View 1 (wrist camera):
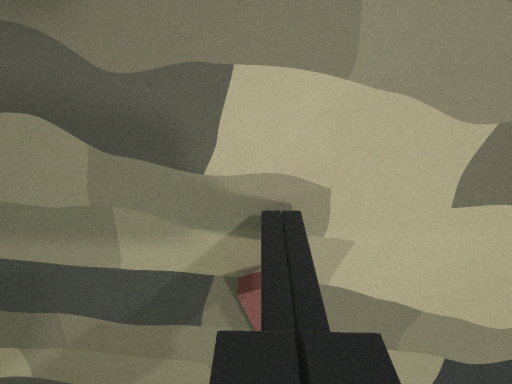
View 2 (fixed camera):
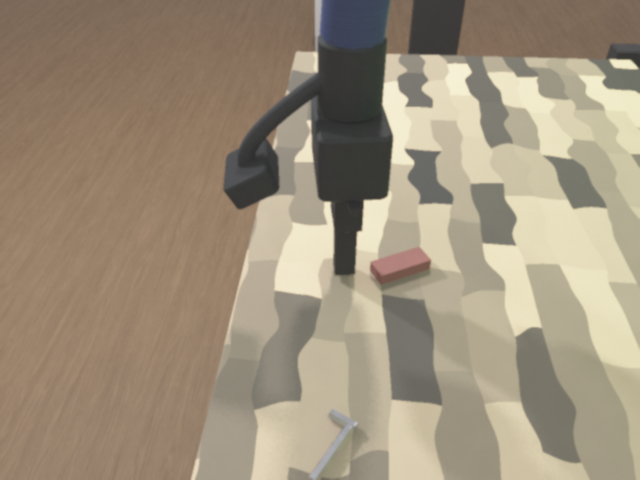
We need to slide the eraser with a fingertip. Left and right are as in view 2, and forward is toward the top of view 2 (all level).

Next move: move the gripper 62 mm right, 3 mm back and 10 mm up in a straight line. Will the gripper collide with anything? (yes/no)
yes
